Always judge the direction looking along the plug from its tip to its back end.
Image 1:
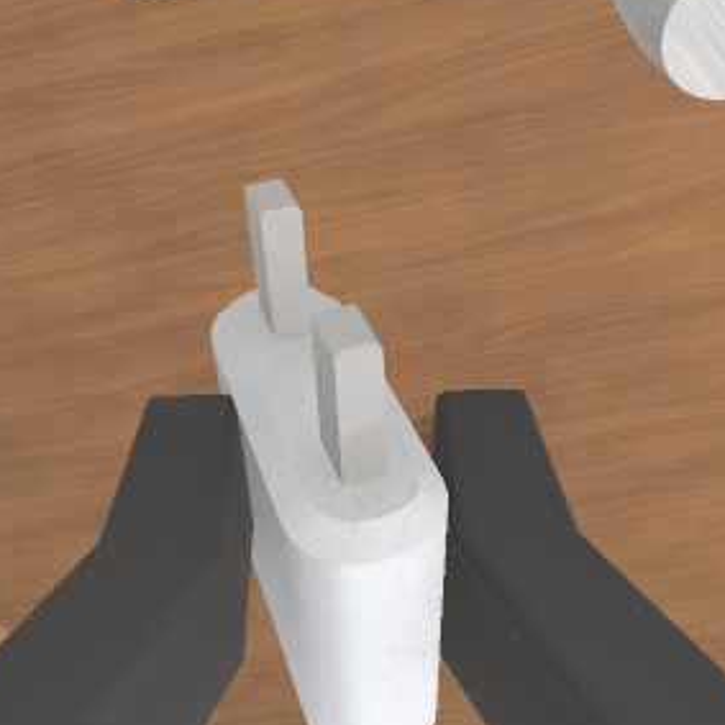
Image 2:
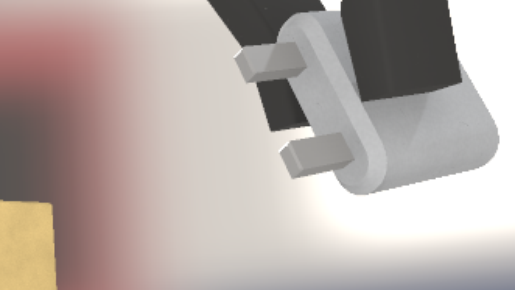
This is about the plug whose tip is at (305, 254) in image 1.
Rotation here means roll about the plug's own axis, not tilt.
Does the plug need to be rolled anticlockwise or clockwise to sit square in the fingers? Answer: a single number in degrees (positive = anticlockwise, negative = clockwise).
-18
